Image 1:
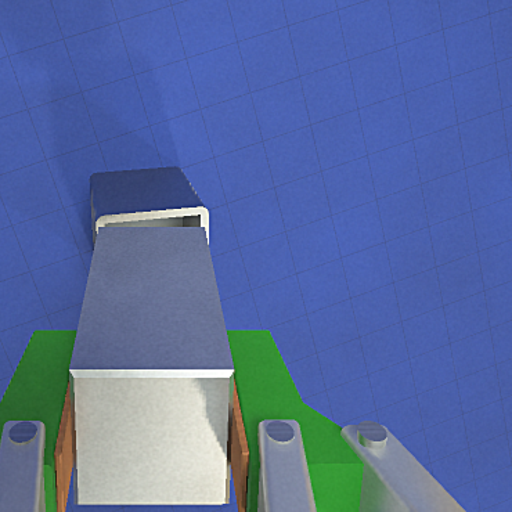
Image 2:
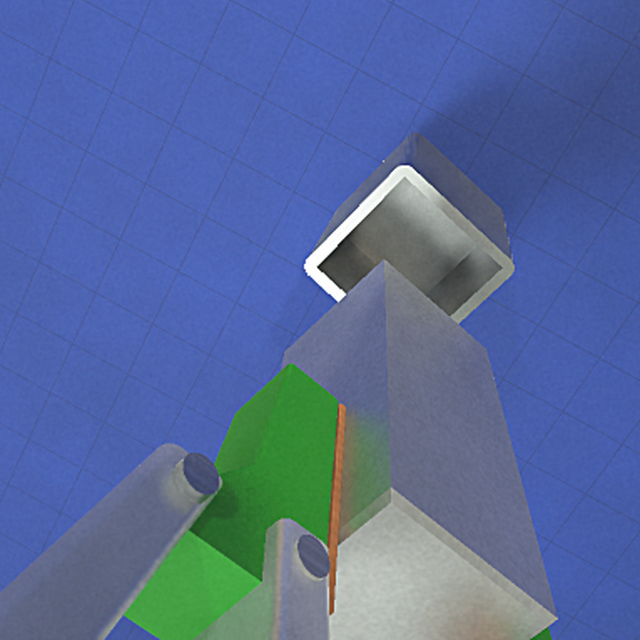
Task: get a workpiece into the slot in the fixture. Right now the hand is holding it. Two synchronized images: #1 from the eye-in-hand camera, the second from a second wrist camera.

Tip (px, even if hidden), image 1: [151, 273]
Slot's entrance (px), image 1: [154, 263]
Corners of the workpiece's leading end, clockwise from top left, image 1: [102, 228], [201, 228], [199, 316], [104, 316]
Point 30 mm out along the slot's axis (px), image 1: [171, 314]
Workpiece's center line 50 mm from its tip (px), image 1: [151, 398]
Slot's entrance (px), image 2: [407, 267]
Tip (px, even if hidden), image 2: [385, 347]
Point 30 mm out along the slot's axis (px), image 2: [396, 324]
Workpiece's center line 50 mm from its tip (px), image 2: [390, 550]
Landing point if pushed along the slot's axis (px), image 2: [394, 303]
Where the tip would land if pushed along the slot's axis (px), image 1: [141, 239]
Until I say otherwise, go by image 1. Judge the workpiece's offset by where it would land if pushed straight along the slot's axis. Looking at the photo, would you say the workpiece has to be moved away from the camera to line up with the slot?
Yes
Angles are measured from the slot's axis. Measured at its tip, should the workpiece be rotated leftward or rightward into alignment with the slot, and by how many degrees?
Leftward, 9°
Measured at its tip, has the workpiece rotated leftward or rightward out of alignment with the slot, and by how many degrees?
Rightward, 9°
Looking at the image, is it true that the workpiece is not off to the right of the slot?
Yes
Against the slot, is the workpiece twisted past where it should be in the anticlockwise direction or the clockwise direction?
clockwise
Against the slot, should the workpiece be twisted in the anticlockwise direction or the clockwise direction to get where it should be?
anticlockwise
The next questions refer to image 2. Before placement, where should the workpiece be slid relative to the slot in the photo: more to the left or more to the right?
It should be slid more to the right.
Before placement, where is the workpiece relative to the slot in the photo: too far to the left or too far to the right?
It's too far to the left.
